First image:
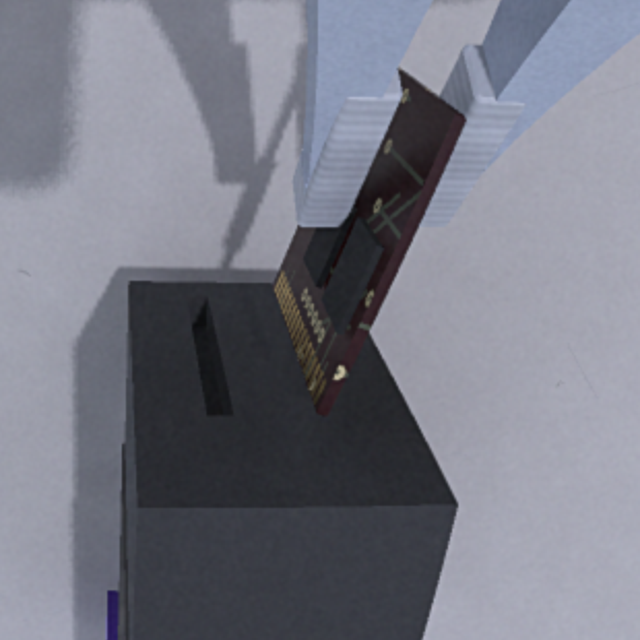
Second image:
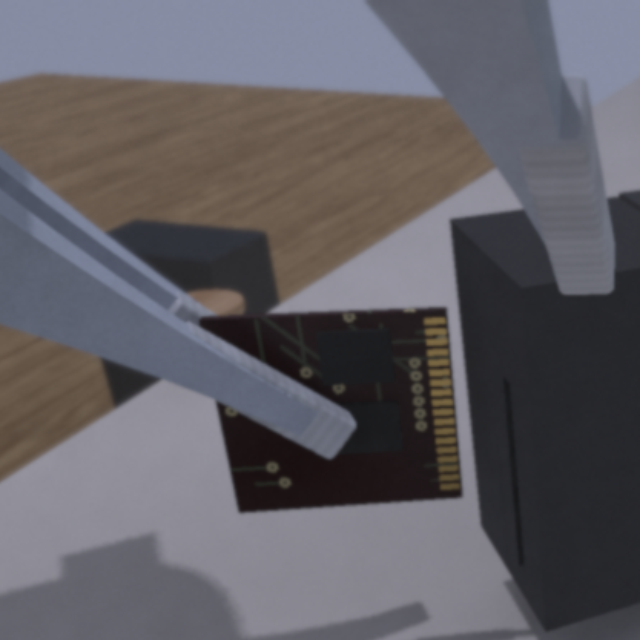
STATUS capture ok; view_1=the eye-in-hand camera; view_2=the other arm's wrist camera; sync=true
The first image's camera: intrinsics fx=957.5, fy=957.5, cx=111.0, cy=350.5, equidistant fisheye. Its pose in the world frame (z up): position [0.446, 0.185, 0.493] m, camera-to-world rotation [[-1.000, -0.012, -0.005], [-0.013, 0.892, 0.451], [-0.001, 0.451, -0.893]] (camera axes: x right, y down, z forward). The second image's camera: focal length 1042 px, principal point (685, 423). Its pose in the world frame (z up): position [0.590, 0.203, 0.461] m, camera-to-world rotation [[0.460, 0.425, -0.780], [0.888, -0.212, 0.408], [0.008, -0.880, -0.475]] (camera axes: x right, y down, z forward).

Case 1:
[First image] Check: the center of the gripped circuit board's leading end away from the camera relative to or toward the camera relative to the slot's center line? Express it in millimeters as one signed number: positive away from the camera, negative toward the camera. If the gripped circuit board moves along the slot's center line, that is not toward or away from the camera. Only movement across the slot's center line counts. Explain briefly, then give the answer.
The first image: leading end at (296, 344), slot at (207, 348)
The second image: leading end at (455, 406), slot at (514, 480)
Let g be the gap along the axis, d the offset away from the first image's camera, and s the offset to the right in the first image
s ≈ 13.1 mm
In the first image it looks 1.5 mm out along the axis: 0.9 g + 0.44 d - 0.02 s = 1.5
In the second image it looks -15.8 mm across the axis (down is positive): 0.75 d - 0.67 s = -15.8
Solving: g = 6.5 mm, d = -9.4 mm
=> -9.4

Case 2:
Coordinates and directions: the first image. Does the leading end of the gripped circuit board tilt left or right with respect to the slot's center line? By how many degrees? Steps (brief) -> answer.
Leading end at (296, 344)
30 mm back along its center line: (381, 153)
If it were straight, that would be at (315, 138)
The difference has a component of 67.0 px right
At about 7.51 px/mm, that's 67.0 / 7.51 = 8.9 mm
Its back end leans asin(8.9 / 30) = 17° that way, so its leading end points left
=> Left, 17°
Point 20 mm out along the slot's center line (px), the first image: (214, 226)
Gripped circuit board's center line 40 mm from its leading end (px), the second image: (225, 418)
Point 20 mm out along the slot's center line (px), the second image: (406, 506)
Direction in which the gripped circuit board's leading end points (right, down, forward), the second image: [0.98, -0.06, 0.17]
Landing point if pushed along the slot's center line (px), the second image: (490, 399)
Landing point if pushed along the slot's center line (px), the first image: (291, 385)

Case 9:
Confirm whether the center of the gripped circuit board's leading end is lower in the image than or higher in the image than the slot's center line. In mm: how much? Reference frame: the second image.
Higher, 15.6 mm

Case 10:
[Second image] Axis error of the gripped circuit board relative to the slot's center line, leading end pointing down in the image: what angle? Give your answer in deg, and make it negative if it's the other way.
10

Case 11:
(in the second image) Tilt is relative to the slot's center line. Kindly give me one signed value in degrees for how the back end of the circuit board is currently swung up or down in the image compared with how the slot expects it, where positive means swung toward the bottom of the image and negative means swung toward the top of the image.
-10°
